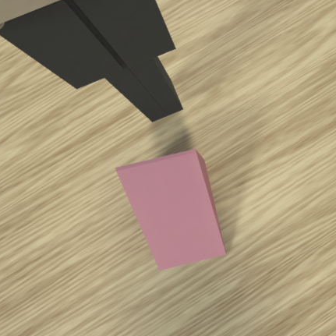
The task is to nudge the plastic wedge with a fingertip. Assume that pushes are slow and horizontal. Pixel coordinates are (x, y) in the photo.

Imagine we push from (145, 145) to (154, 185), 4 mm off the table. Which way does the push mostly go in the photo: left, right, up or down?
down

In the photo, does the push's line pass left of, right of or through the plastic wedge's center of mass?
Left of it

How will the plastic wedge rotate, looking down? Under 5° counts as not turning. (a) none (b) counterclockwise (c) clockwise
b
